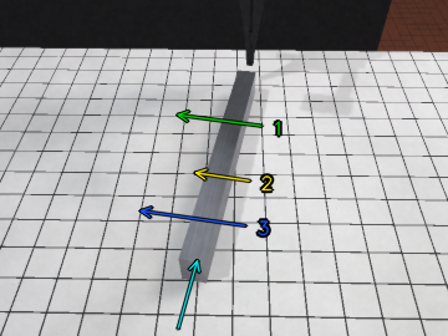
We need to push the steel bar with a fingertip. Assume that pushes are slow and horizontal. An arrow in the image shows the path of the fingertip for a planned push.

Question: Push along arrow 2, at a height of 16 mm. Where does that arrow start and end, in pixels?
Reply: From (249, 180) to (196, 172)

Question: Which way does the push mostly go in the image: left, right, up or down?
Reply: left

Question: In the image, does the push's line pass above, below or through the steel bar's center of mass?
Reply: Below it

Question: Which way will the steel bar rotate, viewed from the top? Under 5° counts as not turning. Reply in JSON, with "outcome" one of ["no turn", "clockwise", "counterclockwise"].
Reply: {"outcome": "clockwise"}
